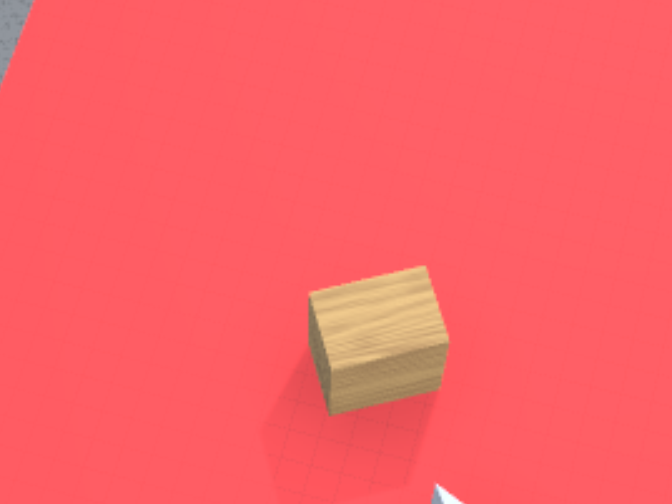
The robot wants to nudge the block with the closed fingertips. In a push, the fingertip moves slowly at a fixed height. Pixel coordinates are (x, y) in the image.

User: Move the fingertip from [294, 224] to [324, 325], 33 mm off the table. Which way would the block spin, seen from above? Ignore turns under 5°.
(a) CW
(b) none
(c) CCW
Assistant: c
